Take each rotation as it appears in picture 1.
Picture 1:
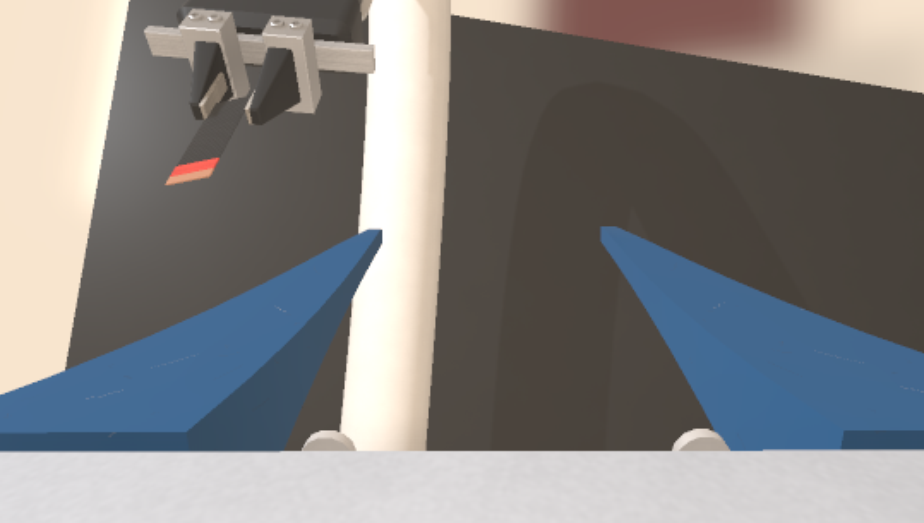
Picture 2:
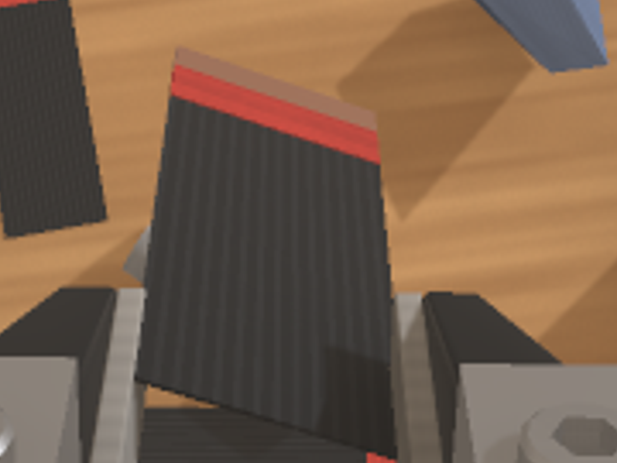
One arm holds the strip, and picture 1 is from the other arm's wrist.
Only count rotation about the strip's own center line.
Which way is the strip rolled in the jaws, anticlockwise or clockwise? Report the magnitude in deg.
anticlockwise, 19 degrees
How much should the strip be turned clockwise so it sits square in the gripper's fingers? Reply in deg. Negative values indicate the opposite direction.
+19
